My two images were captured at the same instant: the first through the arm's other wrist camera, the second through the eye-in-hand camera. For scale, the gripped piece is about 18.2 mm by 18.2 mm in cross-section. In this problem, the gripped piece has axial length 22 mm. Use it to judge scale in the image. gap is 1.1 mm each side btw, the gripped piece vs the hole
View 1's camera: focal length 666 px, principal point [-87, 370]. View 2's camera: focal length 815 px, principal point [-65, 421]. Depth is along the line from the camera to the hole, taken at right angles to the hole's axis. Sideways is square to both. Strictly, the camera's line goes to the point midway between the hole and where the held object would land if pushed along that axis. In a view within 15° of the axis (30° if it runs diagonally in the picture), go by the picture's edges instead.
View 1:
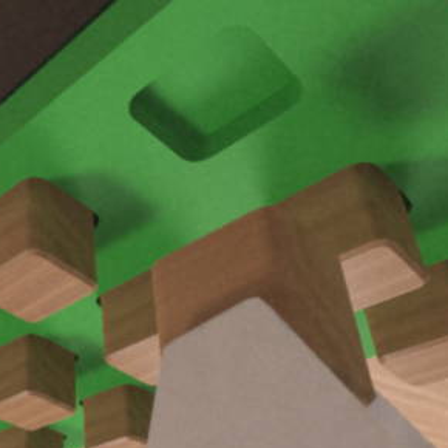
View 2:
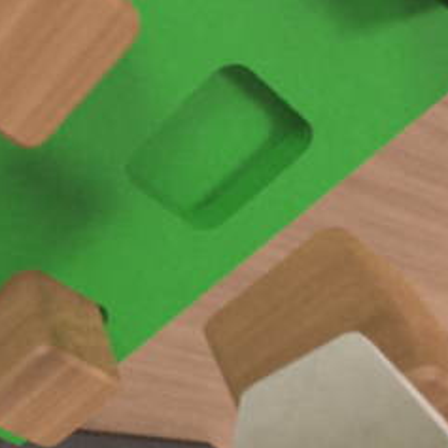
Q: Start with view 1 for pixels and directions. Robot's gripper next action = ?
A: It's lined up and straight, so guide it straight in.
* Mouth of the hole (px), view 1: [213, 100]
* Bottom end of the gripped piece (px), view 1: [242, 260]
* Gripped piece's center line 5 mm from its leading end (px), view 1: [247, 291]
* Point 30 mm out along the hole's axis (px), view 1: [242, 252]
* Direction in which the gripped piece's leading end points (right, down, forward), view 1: [0.08, -0.88, 0.46]
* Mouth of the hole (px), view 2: [218, 154]
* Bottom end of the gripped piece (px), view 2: [304, 306]
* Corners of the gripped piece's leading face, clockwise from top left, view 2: [202, 323], [327, 223], [408, 290], [286, 376]
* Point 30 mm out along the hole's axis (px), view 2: [297, 296]
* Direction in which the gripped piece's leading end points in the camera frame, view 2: [-0.08, -0.76, 0.65]
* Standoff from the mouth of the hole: 3.16 cm
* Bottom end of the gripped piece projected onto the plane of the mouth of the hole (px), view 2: [220, 155]
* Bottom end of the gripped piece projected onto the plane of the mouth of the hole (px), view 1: [211, 99]
